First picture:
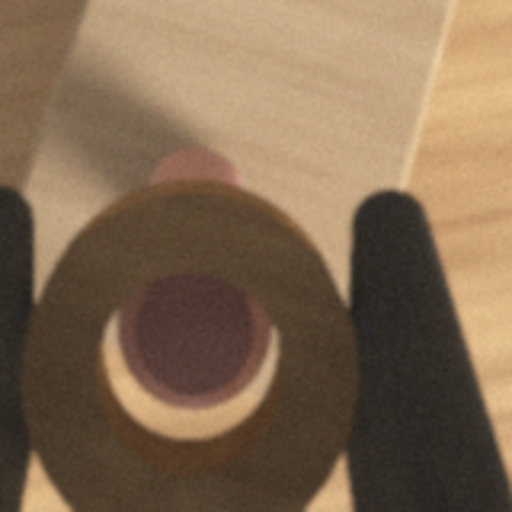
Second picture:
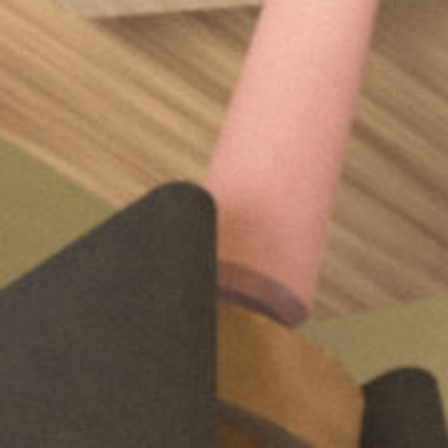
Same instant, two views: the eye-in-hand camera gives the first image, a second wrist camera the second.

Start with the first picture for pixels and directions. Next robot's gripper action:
It's lined up and straight, so push it straight on.
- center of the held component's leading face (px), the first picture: (190, 343)
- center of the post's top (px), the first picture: (194, 330)
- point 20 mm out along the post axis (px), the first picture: (193, 449)
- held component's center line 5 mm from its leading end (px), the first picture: (190, 369)
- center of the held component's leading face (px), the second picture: (224, 355)
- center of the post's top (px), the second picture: (235, 311)
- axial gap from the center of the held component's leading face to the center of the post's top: 3.1 mm
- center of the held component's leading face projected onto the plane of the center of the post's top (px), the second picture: (236, 313)
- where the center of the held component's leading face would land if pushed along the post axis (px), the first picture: (191, 329)
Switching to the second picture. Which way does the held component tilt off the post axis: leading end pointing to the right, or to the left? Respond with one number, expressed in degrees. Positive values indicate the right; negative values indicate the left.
0
